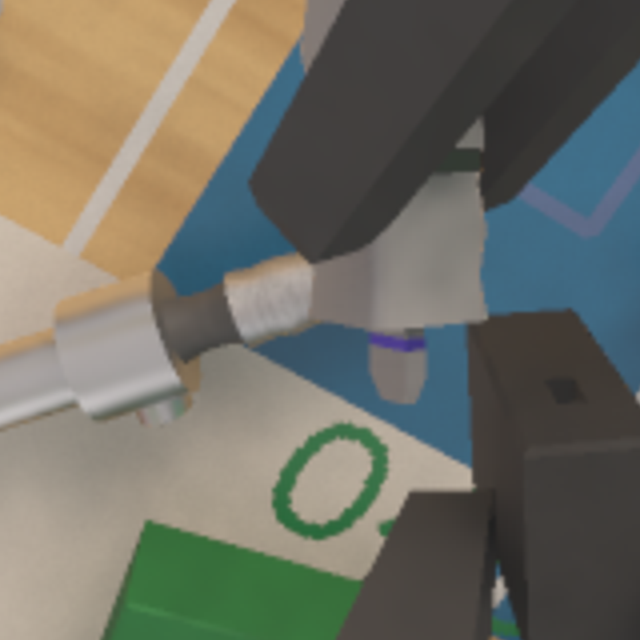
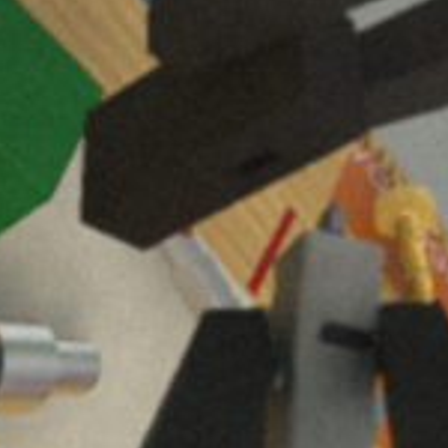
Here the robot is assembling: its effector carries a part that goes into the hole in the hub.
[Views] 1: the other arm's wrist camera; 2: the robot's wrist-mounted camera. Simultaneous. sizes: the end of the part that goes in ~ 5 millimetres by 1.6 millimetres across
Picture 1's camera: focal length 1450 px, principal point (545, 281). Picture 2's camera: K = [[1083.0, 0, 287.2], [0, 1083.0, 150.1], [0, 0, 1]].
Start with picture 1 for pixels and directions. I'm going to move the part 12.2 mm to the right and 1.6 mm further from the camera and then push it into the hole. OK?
Not yet. Tilt the part's back end 8.8° nearer to the camera, pivoting on its tip. Roll it 27.4° clockwise, as seen from its back end. Then make that move, and push it straight in.
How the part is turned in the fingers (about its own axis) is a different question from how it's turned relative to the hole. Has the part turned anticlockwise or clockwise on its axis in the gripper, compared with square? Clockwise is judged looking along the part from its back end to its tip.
clockwise
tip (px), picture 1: (398, 400)
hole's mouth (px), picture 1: (565, 390)
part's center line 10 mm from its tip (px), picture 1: (395, 262)
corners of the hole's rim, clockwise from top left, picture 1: (544, 379), (573, 377), (588, 401), (557, 404)
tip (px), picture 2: (331, 208)
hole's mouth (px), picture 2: (255, 164)
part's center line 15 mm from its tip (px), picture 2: (322, 334)
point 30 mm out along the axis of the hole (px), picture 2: (269, 443)
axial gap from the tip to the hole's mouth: 0.3 mm
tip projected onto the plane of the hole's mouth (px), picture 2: (330, 205)
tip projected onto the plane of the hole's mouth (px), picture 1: (398, 405)
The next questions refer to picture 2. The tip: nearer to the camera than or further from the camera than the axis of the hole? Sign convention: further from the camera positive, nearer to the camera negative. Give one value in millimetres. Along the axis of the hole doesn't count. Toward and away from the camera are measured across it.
9.5
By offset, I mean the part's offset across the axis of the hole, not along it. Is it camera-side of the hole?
No.
